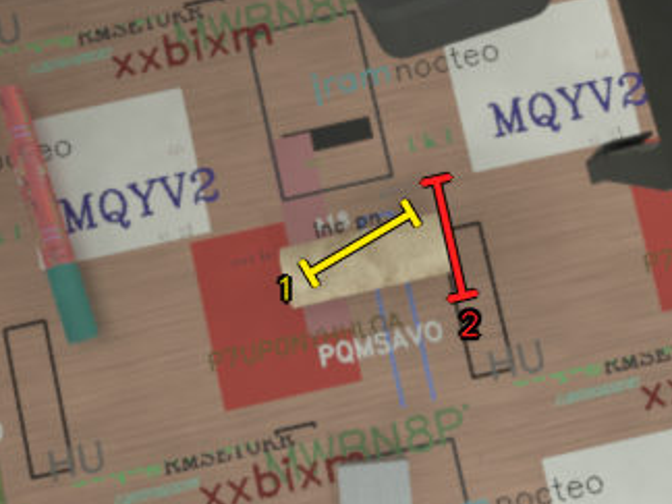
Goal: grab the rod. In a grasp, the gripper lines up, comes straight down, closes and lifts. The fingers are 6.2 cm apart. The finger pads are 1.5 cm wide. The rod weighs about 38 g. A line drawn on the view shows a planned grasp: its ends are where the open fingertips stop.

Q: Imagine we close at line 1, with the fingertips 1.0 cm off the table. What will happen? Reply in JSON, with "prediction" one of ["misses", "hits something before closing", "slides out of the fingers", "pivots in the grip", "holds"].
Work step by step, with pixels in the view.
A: Open fingertips: (309, 273) and (410, 213)
Way in: a finger hits the rod at (304, 270).
Answer: {"prediction": "hits something before closing"}
